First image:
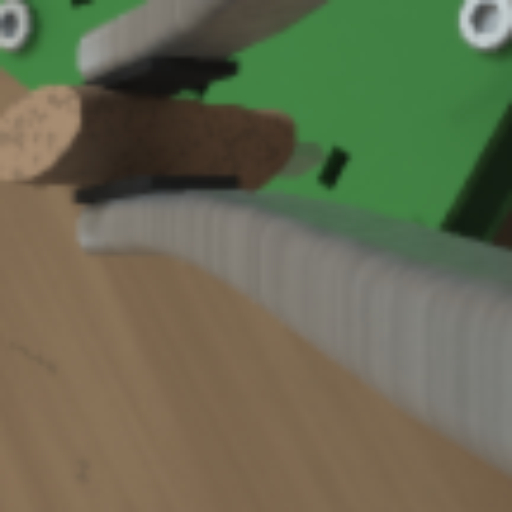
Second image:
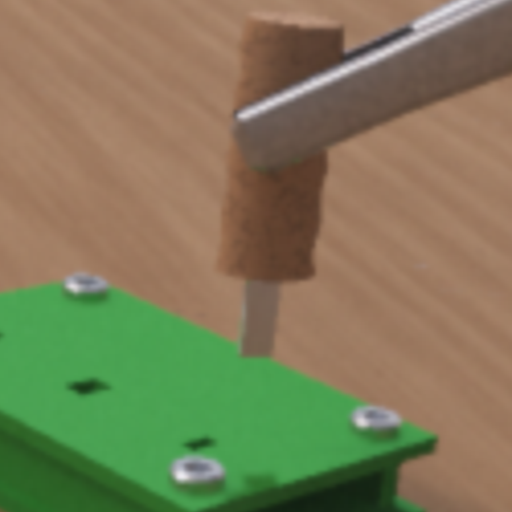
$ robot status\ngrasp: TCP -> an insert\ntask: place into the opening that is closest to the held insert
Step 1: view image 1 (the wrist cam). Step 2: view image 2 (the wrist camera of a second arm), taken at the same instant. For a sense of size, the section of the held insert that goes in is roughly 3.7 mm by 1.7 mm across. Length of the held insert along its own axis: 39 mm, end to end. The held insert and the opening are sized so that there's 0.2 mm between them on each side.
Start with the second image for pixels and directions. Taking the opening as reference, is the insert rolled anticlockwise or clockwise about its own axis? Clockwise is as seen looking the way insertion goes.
clockwise
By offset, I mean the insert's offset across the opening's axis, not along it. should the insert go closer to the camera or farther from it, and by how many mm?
farther from the camera, 0.9 mm
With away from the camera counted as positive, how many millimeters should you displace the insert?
0.9 mm
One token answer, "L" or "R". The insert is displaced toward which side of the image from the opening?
R
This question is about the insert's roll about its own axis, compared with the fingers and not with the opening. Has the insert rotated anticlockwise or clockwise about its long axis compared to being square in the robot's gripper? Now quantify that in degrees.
Unclear from this view: probably between 5 deg anticlockwise and 36 deg anticlockwise. I'd look again from closer, or from another side.
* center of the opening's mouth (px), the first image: [333, 168]
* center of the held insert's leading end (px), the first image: [309, 161]
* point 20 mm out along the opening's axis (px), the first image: [214, 161]
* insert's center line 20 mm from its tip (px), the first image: [179, 148]
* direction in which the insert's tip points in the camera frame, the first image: [0.67, 0.00, 0.74]
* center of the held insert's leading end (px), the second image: [254, 355]
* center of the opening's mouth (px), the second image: [201, 443]
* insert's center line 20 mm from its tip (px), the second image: [275, 186]
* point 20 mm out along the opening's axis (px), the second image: [218, 280]
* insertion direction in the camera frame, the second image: [-0.16, 0.93, 0.33]
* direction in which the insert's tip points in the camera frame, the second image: [-0.16, 0.94, 0.31]
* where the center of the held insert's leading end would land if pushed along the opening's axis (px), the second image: [243, 450]
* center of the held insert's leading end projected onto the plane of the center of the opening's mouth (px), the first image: [375, 165]
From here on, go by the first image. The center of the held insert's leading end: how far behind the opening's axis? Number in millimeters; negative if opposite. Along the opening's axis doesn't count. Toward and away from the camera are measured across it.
-4.9
